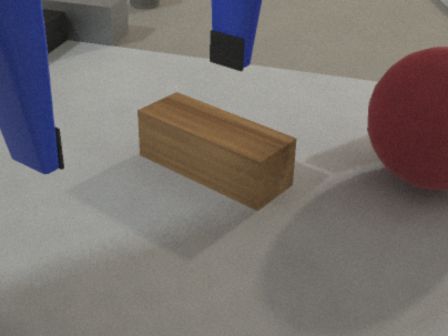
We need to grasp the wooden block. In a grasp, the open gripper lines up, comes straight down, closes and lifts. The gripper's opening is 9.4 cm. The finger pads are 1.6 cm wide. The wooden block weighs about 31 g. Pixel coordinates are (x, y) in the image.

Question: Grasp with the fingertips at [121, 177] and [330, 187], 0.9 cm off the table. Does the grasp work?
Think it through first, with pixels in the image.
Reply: Way in: clear.
The fingers overlap it by 1.7 cm from their tips.
They meet a corner or a slope.
That's too steep for friction to hold.
Answer: No.
